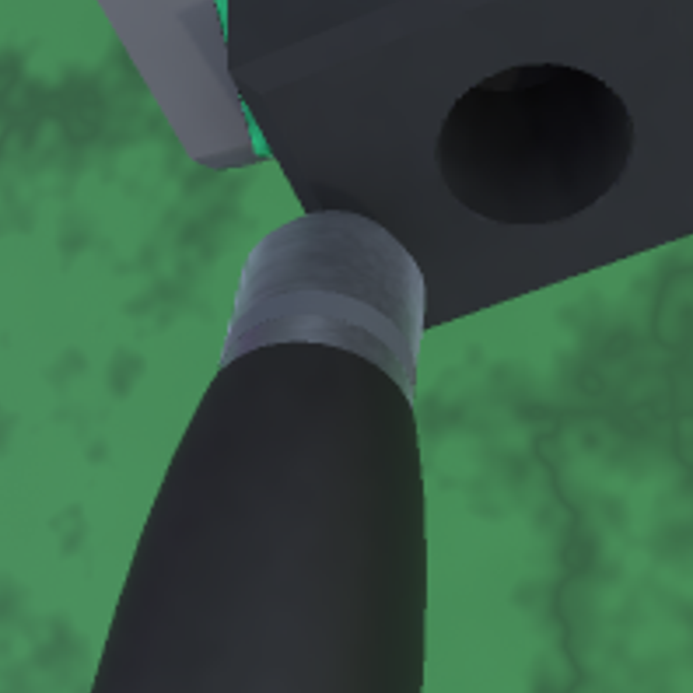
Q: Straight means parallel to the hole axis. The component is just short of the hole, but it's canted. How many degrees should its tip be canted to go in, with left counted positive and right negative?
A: +8°
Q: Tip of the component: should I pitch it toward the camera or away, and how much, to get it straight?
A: Toward, 3°
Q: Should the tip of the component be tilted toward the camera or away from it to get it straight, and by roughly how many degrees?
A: Toward the camera, 3°
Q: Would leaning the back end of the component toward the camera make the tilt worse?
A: Yes
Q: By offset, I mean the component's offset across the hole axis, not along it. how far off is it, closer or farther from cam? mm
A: farther, 7 mm
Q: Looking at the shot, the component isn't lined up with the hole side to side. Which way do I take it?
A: Right
